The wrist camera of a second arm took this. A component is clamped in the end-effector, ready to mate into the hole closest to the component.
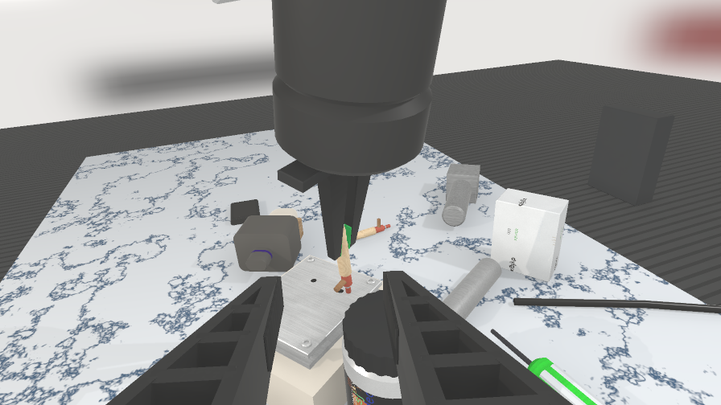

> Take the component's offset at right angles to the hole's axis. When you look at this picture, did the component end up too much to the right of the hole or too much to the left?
right
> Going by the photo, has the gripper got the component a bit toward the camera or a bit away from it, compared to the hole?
A bit toward the camera, 3 mm.
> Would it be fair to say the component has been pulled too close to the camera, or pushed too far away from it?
pulled
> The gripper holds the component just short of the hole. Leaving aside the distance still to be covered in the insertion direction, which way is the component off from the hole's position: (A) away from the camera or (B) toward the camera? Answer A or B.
B
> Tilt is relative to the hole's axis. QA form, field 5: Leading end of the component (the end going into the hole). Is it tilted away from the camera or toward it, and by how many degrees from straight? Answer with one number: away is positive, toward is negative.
11°
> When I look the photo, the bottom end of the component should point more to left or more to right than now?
left
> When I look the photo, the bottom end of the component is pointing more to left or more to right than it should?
right
